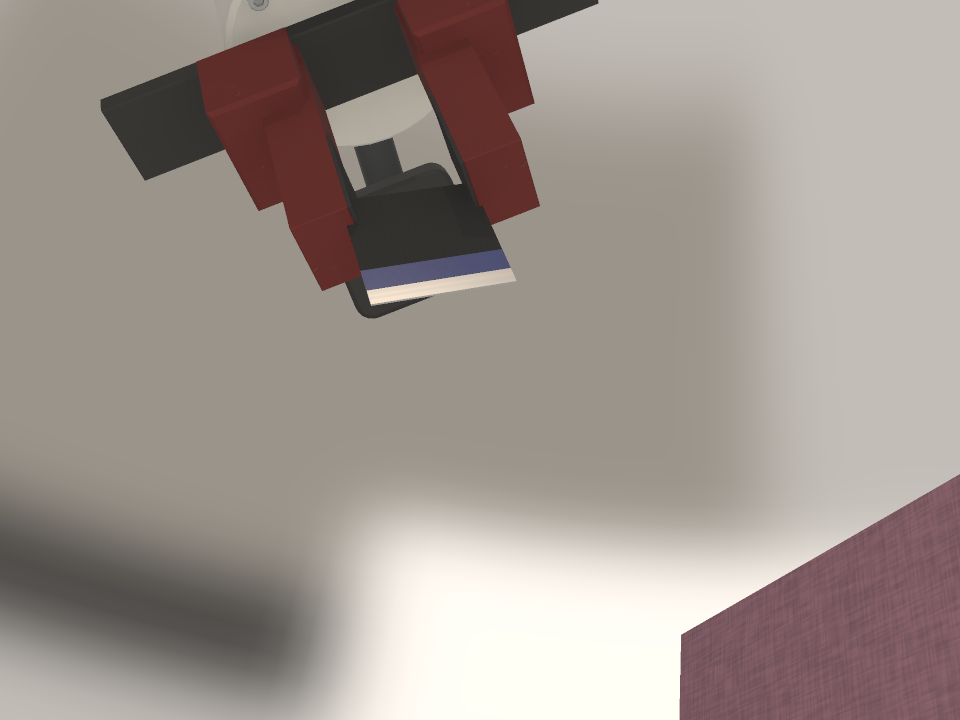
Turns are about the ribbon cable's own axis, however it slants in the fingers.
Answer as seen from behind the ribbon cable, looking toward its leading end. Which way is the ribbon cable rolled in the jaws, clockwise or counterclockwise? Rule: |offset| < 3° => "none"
Counterclockwise
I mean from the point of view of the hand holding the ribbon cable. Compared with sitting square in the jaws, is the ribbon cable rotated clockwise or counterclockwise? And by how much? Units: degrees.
Counterclockwise, 16.6°
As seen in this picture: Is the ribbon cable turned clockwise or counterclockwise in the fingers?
Clockwise
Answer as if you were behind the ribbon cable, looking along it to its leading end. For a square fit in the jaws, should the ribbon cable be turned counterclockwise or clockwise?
Clockwise
